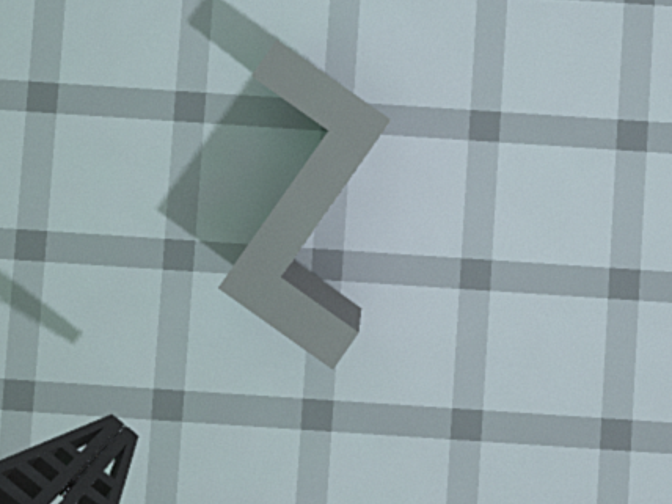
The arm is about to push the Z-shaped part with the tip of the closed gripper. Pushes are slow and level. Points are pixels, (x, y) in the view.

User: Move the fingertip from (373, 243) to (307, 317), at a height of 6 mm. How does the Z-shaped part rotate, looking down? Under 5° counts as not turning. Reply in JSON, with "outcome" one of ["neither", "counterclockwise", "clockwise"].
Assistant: {"outcome": "clockwise"}
